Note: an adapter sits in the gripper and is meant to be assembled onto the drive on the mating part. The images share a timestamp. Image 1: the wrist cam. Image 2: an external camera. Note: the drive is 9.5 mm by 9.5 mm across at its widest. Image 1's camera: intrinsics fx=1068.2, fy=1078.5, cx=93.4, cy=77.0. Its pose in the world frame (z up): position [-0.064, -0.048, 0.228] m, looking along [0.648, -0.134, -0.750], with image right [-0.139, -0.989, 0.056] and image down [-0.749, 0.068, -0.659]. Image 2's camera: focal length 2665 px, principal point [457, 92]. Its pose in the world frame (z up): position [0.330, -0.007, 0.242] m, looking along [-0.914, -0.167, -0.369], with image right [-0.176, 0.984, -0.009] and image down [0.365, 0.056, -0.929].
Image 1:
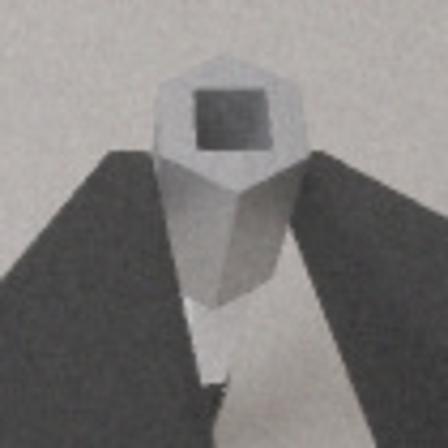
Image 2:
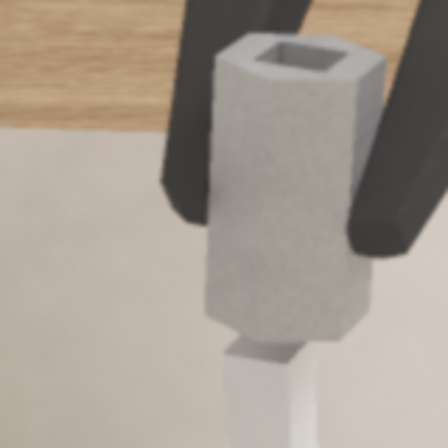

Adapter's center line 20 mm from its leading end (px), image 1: [220, 181]
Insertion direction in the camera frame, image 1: [-0.06, 0.66, 0.75]
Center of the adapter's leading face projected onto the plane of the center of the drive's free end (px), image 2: [288, 348]
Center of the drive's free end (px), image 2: [268, 343]
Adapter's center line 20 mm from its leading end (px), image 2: [295, 171]
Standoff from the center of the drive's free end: 5 mm
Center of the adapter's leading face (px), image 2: [287, 314]
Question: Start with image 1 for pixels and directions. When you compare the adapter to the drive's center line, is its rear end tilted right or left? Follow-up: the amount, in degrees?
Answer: 1.6° left
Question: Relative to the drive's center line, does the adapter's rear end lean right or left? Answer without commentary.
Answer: Left
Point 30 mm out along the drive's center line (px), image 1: [254, 152]
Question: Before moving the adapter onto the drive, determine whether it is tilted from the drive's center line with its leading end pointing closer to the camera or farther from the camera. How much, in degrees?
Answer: 5.8° farther
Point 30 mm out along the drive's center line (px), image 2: [260, 135]
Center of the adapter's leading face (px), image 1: [208, 246]
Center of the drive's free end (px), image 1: [223, 266]
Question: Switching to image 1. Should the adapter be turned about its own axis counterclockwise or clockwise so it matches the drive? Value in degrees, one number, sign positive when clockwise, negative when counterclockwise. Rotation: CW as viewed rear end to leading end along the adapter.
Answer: 1.7
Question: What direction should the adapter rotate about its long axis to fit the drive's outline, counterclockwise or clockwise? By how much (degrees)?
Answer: 1.7° clockwise
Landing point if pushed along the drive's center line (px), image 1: [204, 263]
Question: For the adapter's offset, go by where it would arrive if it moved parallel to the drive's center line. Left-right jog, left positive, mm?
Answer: -3 mm
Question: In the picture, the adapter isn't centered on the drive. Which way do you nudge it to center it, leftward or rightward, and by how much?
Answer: Rightward, 3 mm
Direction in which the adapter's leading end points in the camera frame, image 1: [0.00, 0.59, 0.81]
